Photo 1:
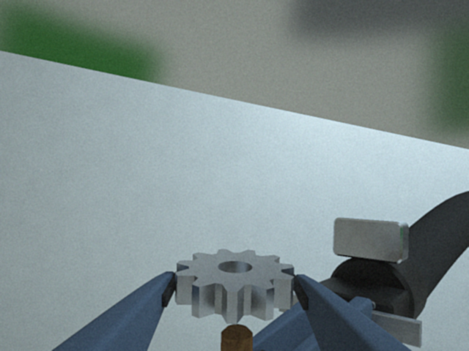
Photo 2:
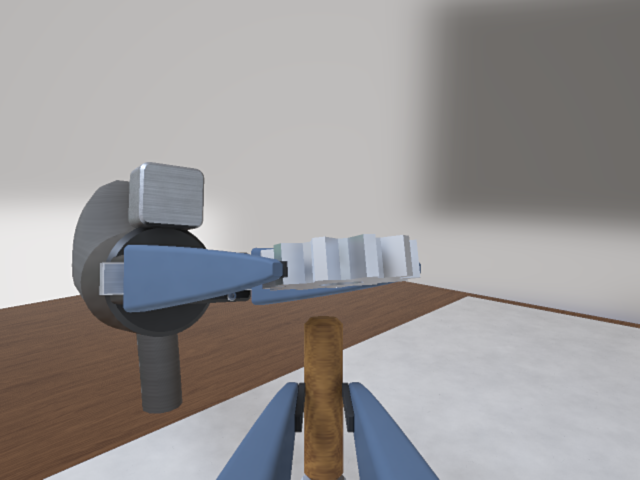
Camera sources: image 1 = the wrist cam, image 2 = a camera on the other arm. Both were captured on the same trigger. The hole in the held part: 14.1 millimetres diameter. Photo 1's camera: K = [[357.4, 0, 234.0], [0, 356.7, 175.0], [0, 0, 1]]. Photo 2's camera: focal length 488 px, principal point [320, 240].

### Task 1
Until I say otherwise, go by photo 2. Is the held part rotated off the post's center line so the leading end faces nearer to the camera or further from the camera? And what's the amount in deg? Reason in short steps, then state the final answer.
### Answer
If it were straight, the held part would be seen about 88° from end-on
It's seen about 93° from end-on
Its rear end leans 93 - 88 = 5° further from the camera, so its leading end points nearer to the camera
So: Nearer, 5 degrees
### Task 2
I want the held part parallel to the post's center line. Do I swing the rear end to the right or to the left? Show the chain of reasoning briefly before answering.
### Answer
Leading end at [341, 283]
10 mm back along its center line: [338, 251]
If it were straight, that would be at [341, 251]
The difference has a component of 2.4 px to the left
At about 3.22 px/mm, that's 2.4 / 3.22 = 0.7 mm
Its rear end leans asin(0.7 / 10) = 4° that way, so its leading end points to the right
So: Right
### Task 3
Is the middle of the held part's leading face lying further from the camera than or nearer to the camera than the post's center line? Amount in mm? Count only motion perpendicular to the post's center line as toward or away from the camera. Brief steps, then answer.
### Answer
Photo 2: leading end at [341, 283], post at [323, 317]
Photo 1: leading end at [234, 294], post at [237, 328]
Let g be the gap along the axis, d the offset away from photo 2's camera, and s the offset to the right in photo 2
s ≈ 5.5 mm
In photo 2 it looks 10.3 mm out along the axis: 0.99 g + 0.1 d = 10.3
In photo 1 it looks -1.3 mm across the axis (right is positive): -0.6 d - 0.8 s = -1.3
Solving: g = 10.9 mm, d = -5.2 mm
So: Nearer, 5.2 mm
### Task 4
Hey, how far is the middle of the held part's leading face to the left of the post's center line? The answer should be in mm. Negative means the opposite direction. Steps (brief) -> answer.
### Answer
Leading end at [341, 283], post at [323, 317]
Gap along the axis ≈ 10.8 mm
Pushed straight on, it lands at [341, 319]
Its miss has a component of 17.5 px to the right
Scale that way ≈ 3.2 px/mm
Offset = 17.5 / 3.2 = 5.5 mm
So: -5.5
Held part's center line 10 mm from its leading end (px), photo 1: [234, 270]
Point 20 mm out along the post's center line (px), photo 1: [238, 276]
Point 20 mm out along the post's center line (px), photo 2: [323, 254]
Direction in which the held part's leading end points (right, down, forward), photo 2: [0.07, 0.99, -0.15]
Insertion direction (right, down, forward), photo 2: [0.00, 1.00, -0.06]
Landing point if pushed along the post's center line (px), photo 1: [233, 320]
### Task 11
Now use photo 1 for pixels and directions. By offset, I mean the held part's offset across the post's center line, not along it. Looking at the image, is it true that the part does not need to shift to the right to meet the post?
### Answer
No
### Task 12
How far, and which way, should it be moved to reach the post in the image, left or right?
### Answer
1.3 mm right
